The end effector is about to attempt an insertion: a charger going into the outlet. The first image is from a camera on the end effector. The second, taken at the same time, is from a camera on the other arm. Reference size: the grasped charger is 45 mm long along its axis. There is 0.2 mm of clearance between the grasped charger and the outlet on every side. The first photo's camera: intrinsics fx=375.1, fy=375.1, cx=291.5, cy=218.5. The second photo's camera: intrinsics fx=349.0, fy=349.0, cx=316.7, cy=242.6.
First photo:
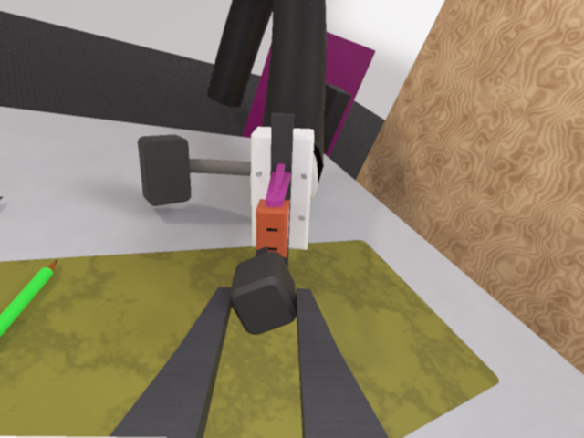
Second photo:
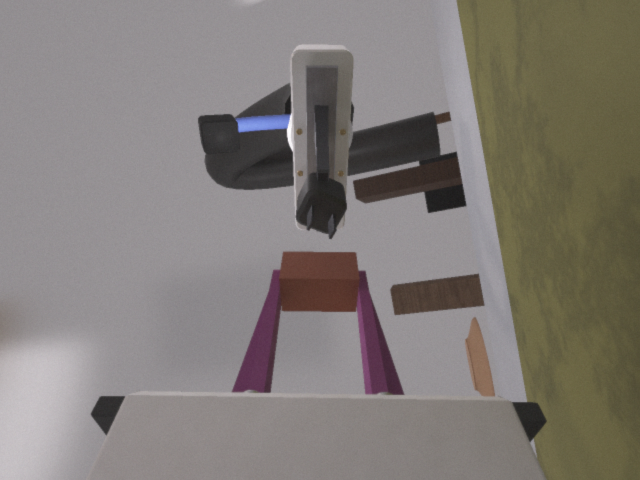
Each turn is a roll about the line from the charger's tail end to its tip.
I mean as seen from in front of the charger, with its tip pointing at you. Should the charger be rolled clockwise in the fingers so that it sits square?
no
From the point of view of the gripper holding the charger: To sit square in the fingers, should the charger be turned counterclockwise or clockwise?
clockwise
